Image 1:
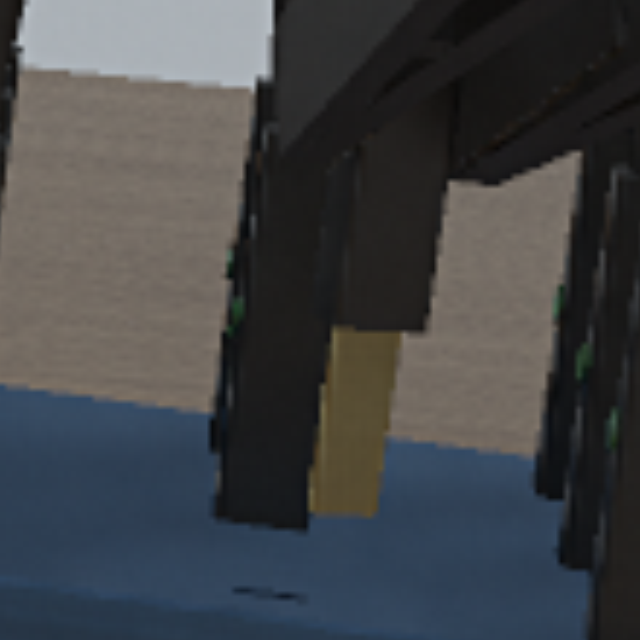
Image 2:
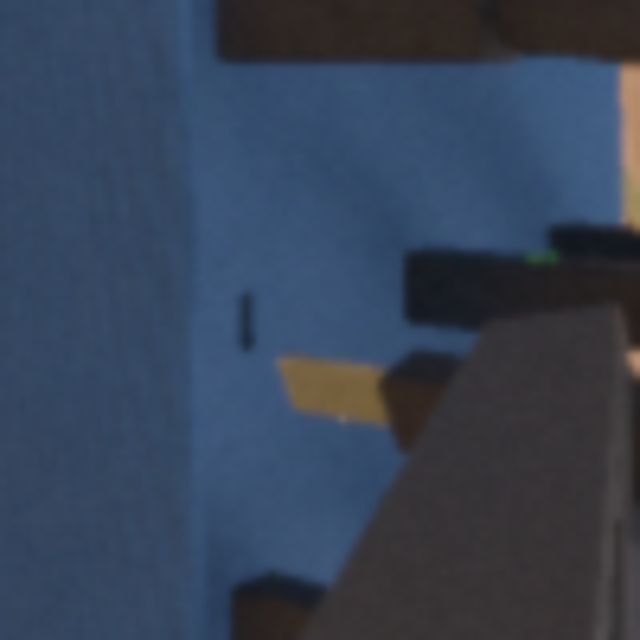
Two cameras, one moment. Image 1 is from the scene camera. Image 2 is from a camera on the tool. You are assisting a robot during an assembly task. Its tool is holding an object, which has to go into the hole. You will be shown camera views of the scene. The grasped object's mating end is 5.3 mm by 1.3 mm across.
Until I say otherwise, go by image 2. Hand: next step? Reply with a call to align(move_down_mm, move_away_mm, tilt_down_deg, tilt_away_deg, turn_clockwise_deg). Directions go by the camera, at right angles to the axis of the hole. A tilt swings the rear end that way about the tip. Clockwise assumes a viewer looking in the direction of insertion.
align(-4.6, 0.1, 0, 1, 20)
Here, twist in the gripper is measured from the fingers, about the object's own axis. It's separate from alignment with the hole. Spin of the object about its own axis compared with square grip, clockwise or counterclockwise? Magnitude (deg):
Can't tell exactly from this view: somewhere between 27 degrees clockwise and 6 degrees counterclockwise. A closer look or another angle would help.
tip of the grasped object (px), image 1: (341, 512)
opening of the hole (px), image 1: (268, 594)
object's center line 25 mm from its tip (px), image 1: (388, 179)
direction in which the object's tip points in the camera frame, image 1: [-0.11, 0.98, 0.16]
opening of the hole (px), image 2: (247, 321)
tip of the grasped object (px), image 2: (290, 381)
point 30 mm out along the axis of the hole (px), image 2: (500, 355)
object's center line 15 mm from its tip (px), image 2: (415, 402)
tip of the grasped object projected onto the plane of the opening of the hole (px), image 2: (235, 372)
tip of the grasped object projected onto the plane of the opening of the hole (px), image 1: (328, 607)
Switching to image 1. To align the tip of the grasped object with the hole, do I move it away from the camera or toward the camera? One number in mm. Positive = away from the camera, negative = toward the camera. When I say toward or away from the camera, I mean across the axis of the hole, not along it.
1
